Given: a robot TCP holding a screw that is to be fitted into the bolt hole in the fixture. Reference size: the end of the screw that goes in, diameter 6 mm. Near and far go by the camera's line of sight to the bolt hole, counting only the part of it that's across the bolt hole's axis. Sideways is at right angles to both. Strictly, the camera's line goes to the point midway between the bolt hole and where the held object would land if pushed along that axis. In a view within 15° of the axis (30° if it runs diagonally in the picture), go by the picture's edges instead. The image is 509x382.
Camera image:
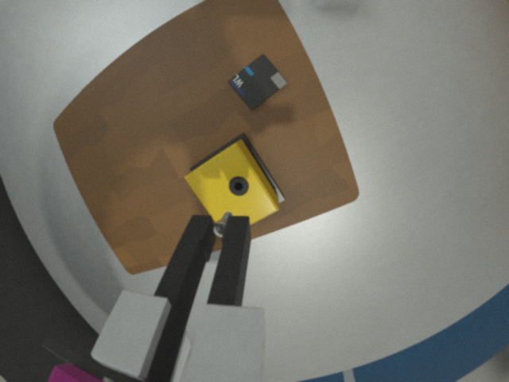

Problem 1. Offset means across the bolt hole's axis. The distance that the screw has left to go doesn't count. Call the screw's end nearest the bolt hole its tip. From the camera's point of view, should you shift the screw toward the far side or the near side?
The near side
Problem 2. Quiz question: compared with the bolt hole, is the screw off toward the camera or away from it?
Away from it
